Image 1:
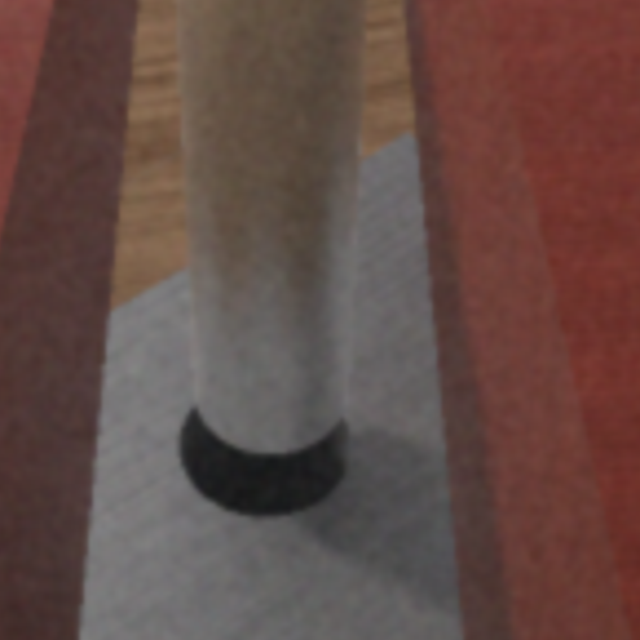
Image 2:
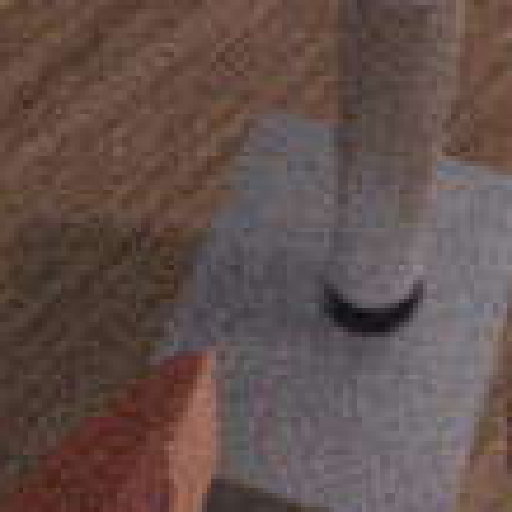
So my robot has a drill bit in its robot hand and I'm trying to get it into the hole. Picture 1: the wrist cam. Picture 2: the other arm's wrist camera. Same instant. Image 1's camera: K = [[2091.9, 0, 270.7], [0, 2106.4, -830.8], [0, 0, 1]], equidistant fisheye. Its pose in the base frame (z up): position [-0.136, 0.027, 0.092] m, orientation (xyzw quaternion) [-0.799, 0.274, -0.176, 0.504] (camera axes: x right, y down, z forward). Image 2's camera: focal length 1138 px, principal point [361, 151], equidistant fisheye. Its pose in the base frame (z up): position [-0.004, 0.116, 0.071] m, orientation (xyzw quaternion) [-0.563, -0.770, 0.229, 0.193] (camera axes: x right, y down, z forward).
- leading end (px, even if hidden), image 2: [372, 270]
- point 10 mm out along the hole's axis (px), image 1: [265, 386]
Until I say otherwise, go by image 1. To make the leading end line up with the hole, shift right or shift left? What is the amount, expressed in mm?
left, 0.5 mm
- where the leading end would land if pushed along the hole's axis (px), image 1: [271, 438]
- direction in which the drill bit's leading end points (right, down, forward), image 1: [0.00, 0.90, 0.43]
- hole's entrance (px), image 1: [265, 445]
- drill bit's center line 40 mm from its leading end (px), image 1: [271, 102]
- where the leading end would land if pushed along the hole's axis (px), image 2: [370, 294]
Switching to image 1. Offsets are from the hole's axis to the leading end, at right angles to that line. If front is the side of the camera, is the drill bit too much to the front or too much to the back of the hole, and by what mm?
Too much to the back, 0.7 mm.
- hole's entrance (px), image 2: [370, 289]
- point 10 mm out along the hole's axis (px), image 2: [373, 253]
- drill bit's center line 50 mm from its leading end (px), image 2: [398, 22]
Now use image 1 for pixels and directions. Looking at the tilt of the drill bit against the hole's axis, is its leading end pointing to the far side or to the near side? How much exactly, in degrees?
0 degrees
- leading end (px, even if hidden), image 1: [271, 397]
